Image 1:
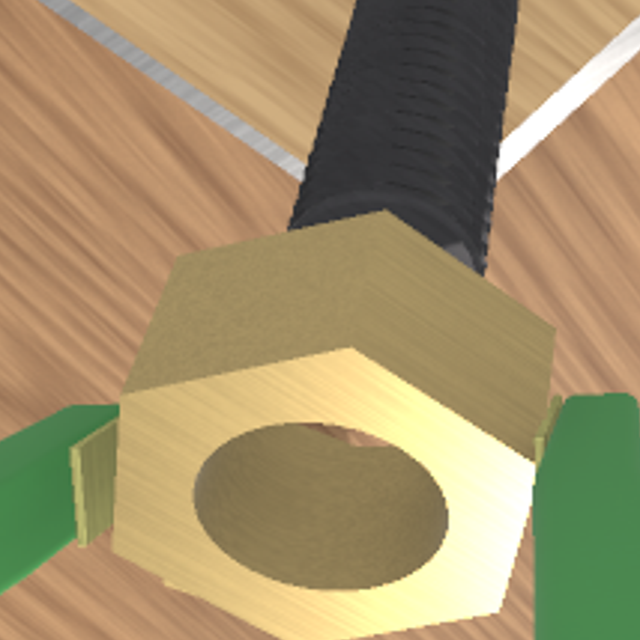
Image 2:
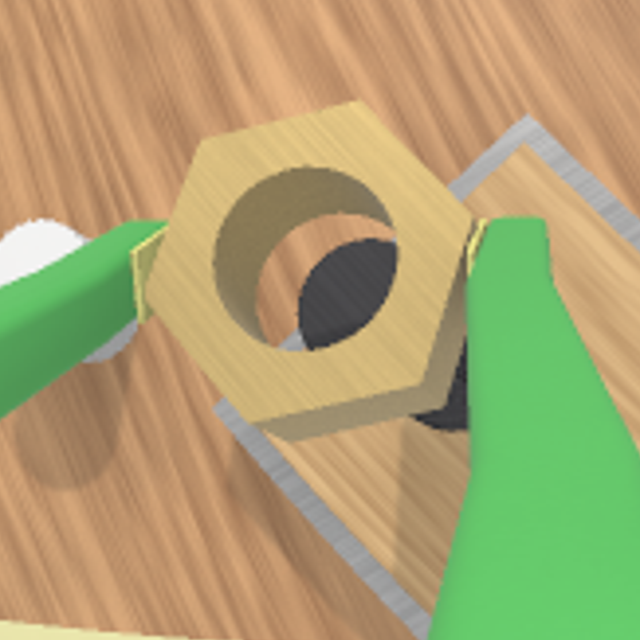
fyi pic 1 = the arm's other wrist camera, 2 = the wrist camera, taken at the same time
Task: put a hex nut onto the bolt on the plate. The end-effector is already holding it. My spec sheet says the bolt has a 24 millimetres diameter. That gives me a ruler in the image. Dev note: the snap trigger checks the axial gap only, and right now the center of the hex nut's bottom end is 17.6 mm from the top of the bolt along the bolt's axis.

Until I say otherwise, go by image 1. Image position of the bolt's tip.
(381, 277)
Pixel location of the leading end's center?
(357, 367)
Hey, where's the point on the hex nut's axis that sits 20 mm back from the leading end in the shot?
(323, 507)
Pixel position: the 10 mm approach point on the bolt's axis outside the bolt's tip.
(369, 331)
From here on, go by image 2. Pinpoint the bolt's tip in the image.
(367, 309)
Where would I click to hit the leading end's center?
(338, 295)
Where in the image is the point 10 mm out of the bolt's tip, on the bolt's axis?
(351, 296)
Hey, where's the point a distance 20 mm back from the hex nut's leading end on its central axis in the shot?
(304, 258)
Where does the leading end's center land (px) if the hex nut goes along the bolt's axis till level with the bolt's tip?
(367, 317)
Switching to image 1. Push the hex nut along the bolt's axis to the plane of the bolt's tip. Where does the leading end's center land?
(379, 268)
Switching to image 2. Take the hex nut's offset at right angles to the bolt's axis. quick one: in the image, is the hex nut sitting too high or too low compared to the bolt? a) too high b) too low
b
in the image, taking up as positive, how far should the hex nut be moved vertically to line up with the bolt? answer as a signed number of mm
+1.3 mm
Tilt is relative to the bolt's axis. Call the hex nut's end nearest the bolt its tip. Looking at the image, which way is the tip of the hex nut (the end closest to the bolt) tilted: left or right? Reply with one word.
left
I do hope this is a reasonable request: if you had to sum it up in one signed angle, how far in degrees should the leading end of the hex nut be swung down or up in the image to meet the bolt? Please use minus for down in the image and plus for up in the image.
+2°
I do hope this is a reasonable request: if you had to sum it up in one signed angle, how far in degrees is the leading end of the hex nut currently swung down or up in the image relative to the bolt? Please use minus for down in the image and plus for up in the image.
-2°
